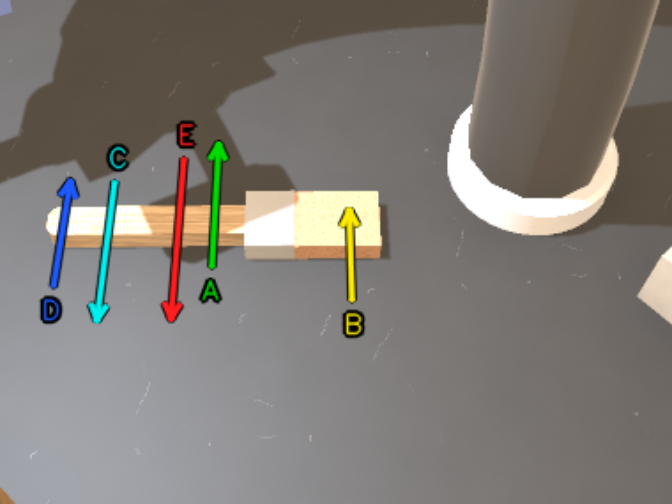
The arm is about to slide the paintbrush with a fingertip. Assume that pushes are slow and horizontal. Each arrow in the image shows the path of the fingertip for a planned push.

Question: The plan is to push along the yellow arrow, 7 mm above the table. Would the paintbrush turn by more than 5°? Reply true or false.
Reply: true
